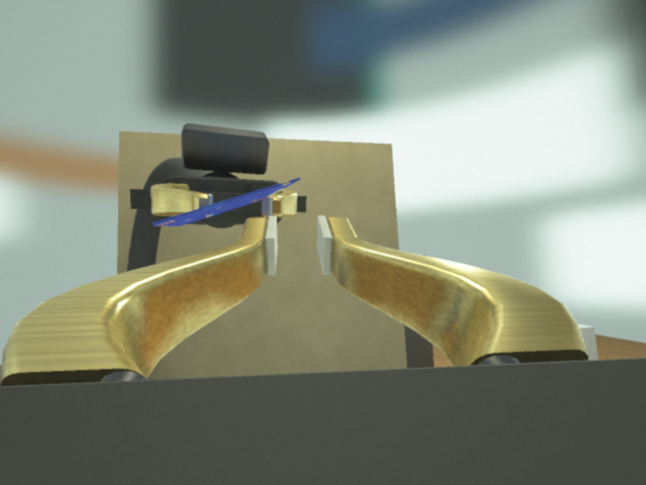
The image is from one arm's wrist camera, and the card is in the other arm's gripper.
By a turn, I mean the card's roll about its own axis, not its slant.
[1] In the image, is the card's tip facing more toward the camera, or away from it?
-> Toward

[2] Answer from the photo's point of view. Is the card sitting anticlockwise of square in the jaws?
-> Yes
